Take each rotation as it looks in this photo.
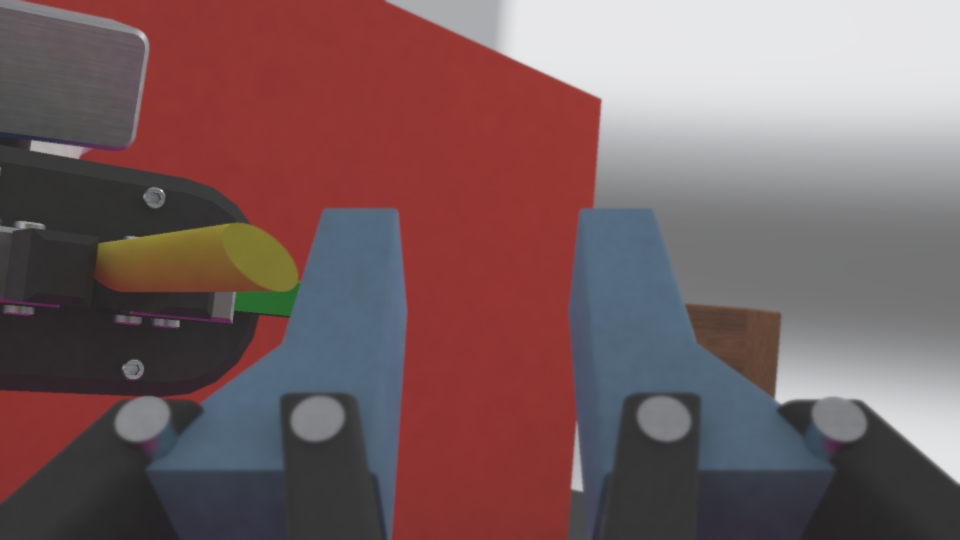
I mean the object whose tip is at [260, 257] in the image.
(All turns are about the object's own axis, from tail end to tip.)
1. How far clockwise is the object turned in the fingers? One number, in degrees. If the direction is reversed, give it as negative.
+30

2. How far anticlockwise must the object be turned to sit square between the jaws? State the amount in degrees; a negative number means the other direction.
+30
